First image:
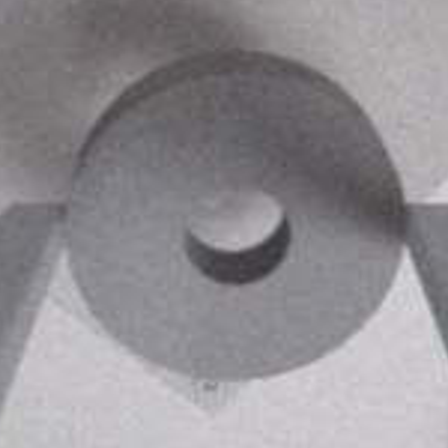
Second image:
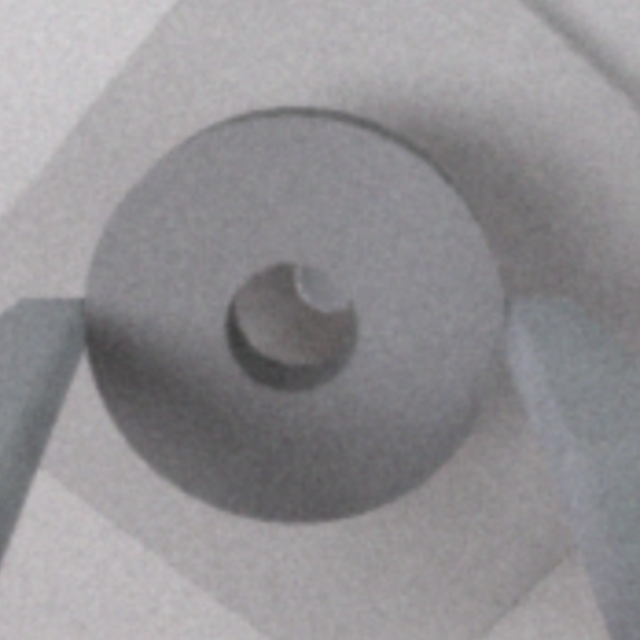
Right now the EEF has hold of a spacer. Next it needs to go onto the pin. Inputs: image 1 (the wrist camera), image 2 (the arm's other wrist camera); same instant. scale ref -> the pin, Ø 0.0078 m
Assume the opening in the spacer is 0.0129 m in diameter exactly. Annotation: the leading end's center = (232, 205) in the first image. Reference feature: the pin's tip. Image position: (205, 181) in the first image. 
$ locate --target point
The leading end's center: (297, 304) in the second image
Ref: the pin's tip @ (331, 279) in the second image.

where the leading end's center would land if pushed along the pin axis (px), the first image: (232, 181)
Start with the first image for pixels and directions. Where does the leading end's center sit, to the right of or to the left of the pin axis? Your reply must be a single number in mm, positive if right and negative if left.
+4
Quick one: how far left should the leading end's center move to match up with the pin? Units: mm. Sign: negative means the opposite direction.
+4
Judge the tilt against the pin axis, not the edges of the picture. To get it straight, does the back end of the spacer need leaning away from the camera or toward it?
Toward the camera
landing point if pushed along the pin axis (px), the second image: (299, 279)
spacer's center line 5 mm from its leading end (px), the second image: (294, 317)
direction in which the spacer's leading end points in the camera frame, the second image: [0.06, -0.27, 0.96]
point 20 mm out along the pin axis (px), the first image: (204, 239)
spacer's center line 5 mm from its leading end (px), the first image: (235, 221)
